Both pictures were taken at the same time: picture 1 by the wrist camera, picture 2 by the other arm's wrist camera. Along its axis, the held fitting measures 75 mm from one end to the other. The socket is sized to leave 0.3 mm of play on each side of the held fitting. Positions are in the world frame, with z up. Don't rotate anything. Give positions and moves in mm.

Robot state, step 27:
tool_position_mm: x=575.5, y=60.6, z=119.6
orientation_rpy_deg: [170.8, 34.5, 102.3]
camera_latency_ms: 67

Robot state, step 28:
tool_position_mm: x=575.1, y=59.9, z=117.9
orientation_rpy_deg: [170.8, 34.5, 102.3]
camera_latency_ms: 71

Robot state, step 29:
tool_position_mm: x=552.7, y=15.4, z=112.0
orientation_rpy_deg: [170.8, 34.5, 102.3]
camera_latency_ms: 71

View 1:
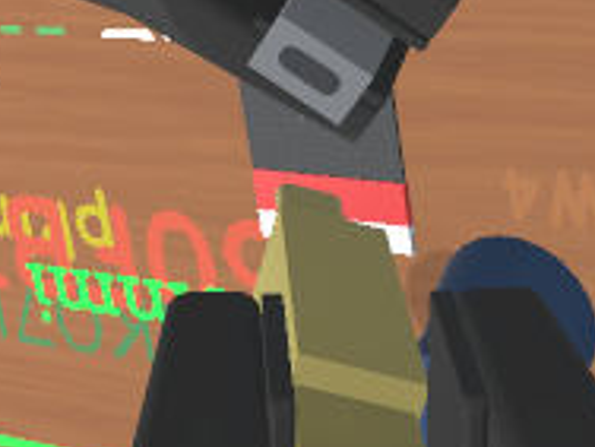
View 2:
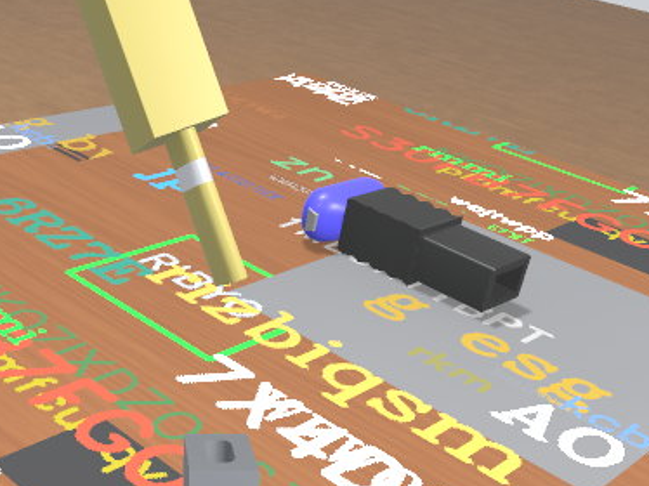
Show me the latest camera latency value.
71 ms
